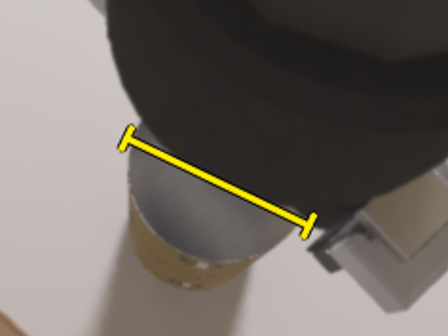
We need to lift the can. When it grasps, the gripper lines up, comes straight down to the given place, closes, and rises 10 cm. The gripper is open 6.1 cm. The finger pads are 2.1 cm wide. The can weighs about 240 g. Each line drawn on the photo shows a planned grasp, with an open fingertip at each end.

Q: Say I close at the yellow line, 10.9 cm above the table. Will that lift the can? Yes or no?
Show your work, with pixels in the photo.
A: Open fingertips: (126, 138) and (308, 225)
Way in: clear.
The fingers overlap it by 2.5 cm from their tips.
Width at the pads: 5.2 cm
Once gripped, the pads press on it head-on.
Weight: about 240 g
Center of mass: (205, 200), 0.1 cm horizontally from the middle of where it's gripped
The pads can hold that.
Answer: Yes
